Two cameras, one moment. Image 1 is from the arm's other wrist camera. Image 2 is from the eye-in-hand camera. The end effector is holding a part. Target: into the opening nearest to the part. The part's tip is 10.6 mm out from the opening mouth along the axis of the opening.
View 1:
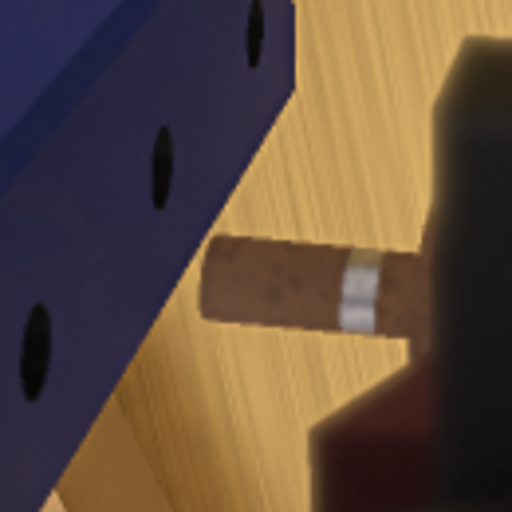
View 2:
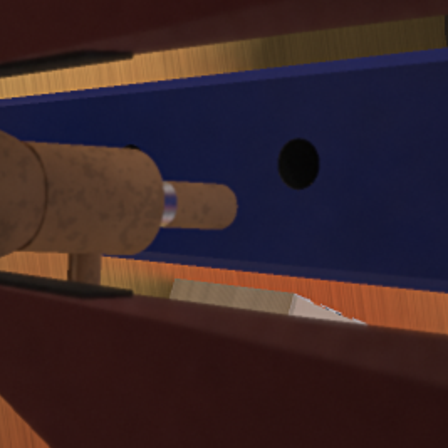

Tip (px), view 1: (209, 276)
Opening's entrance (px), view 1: (36, 352)
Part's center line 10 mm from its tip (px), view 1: (370, 292)
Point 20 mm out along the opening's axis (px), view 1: (358, 368)
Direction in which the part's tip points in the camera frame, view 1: [-0.99, -0.10, -0.04]
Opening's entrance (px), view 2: (298, 164)
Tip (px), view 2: (220, 206)
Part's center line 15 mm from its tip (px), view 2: (115, 201)
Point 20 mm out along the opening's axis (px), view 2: (163, 163)
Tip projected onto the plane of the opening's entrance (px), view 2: (290, 206)
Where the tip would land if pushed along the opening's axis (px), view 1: (38, 268)
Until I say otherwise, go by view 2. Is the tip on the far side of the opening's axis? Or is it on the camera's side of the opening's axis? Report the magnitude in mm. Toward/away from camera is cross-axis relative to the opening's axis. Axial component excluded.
1.3 mm to the far side
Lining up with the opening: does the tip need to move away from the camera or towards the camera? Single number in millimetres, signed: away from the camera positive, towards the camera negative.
-1.3
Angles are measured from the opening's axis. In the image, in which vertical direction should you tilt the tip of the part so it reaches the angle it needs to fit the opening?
Up
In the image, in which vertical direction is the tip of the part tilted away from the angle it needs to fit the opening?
Down
